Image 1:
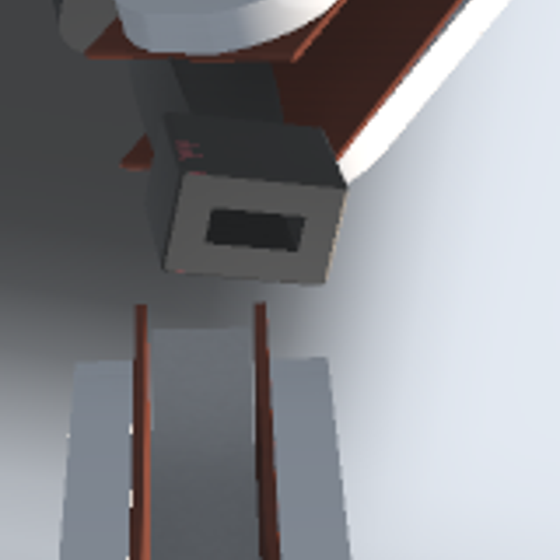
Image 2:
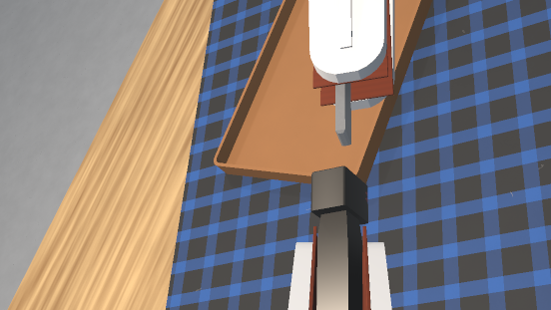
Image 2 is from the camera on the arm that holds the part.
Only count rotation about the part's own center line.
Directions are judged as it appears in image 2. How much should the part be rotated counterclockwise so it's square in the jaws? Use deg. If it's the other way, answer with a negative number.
-25.9
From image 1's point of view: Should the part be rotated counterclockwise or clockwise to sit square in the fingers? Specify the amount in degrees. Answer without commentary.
25.9 degrees counterclockwise
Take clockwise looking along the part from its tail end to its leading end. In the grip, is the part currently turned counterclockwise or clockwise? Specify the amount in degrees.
25.9 degrees counterclockwise
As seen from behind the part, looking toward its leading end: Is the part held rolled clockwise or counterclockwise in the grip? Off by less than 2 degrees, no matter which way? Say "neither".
counterclockwise
